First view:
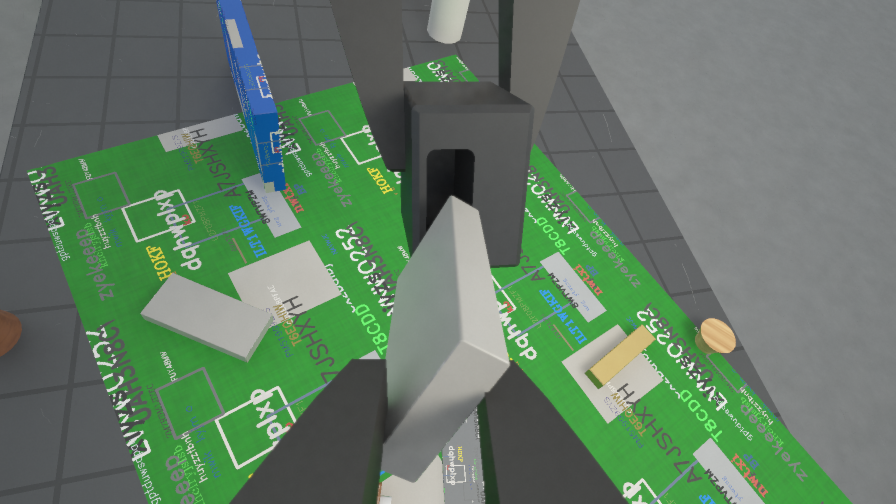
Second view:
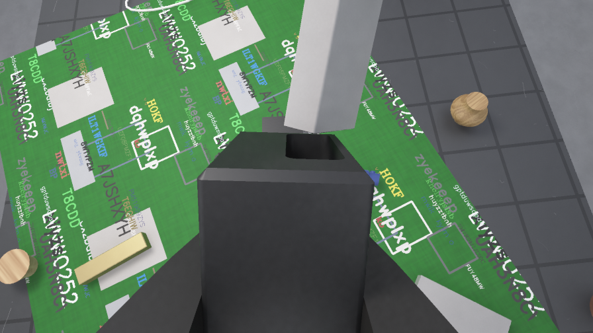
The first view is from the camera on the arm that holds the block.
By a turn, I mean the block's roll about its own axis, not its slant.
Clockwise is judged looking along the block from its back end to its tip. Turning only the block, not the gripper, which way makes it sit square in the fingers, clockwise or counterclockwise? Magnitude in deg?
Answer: Counterclockwise, 29.9 degrees
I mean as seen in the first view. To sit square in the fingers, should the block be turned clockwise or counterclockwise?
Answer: Counterclockwise
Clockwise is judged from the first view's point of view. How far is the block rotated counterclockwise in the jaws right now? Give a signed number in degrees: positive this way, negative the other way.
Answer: -29.9
